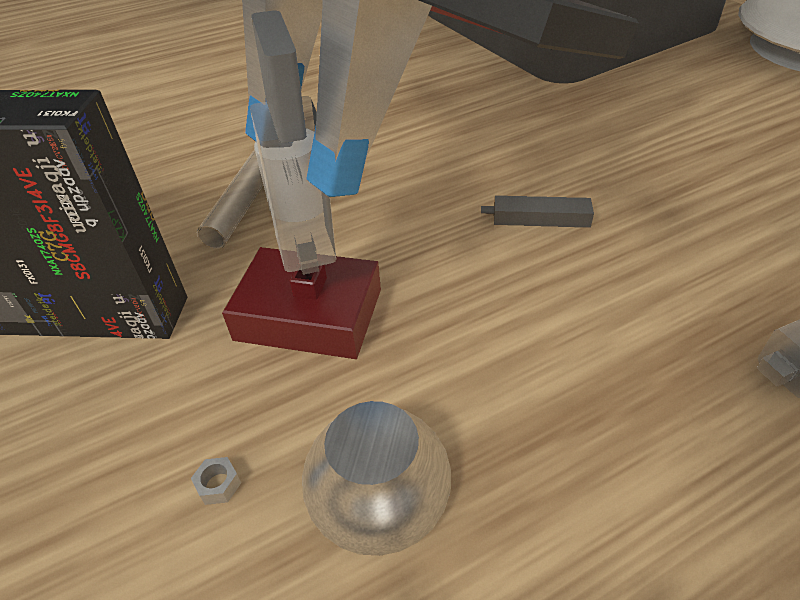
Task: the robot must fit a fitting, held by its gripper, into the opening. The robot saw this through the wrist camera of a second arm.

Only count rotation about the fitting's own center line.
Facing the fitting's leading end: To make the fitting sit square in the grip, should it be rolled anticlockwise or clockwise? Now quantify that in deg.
clockwise, 22 deg

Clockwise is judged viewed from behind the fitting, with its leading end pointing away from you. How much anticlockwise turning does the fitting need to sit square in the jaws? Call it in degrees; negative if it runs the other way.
22

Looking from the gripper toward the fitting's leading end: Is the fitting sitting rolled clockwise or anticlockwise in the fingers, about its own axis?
clockwise

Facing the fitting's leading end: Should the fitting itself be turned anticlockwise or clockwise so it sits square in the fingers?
clockwise
